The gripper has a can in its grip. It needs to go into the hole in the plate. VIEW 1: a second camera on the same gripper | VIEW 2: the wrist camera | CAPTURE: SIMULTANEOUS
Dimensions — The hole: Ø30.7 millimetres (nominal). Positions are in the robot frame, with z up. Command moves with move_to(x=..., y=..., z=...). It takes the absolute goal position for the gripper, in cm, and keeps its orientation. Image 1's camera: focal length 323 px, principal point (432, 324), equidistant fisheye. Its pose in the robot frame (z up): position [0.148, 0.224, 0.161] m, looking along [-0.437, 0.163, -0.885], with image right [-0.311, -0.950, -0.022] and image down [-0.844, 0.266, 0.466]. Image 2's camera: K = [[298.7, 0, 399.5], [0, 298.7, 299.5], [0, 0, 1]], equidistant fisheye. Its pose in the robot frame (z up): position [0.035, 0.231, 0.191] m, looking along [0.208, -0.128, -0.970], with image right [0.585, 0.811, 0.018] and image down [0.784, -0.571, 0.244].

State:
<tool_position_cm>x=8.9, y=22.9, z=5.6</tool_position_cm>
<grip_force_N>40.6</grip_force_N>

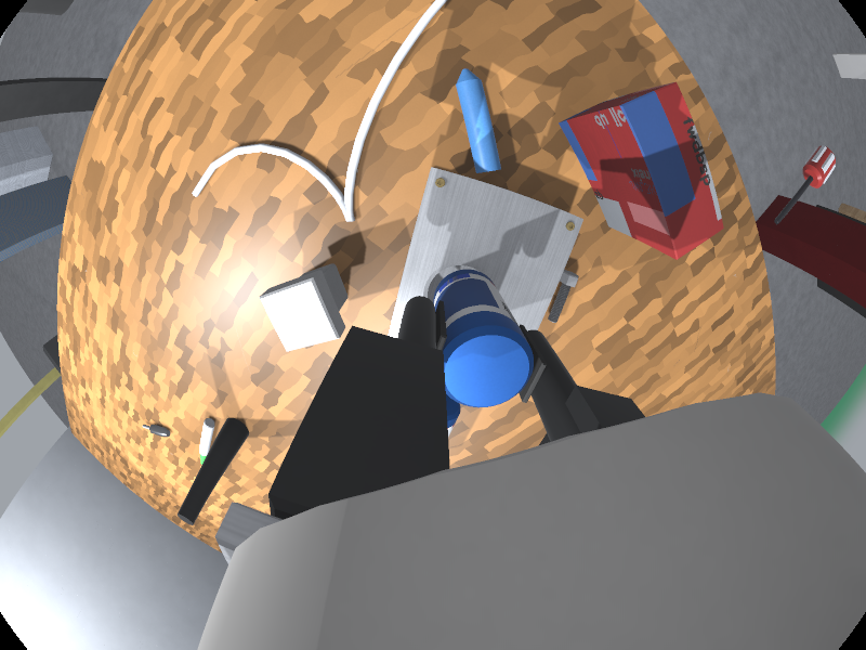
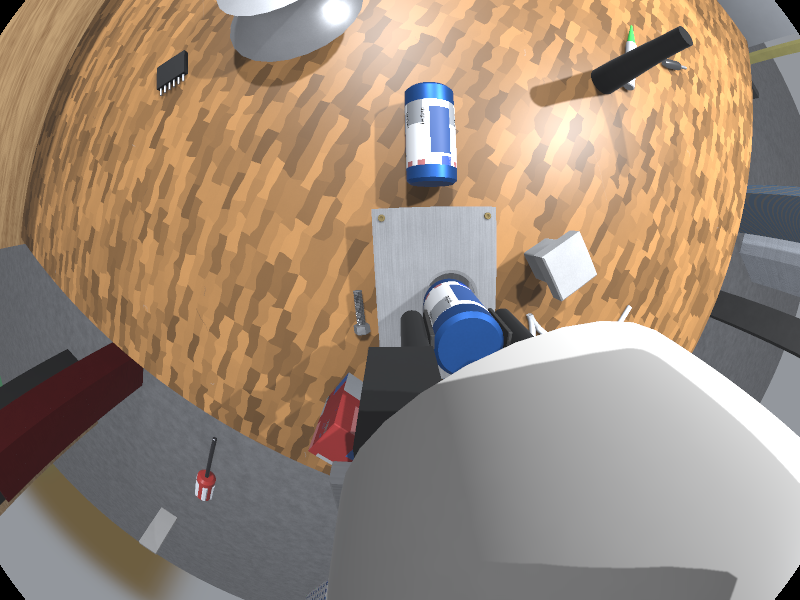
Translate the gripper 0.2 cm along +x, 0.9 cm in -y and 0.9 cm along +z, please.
move_to(x=9.1, y=22.0, z=6.5)
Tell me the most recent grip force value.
40.6 N
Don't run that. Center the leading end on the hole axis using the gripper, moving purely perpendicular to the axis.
move_to(x=8.9, y=23.2, z=5.6)
